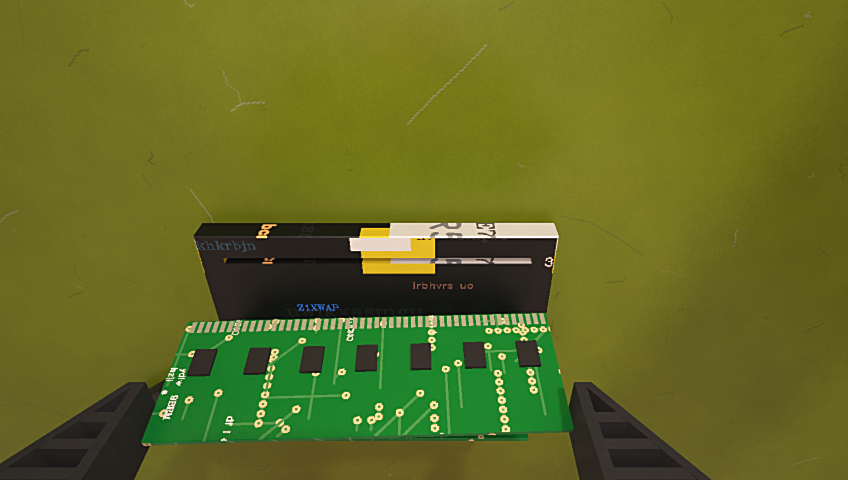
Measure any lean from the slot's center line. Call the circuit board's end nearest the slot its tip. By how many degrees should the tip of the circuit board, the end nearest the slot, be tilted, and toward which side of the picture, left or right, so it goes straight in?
4° to the right
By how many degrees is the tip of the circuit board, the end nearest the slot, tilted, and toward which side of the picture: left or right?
4° to the left
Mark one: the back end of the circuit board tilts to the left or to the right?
right
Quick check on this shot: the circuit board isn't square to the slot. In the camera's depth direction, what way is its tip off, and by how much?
Toward the camera, 9°
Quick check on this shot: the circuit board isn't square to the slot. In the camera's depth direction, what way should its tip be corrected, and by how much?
Away from the camera, 9°
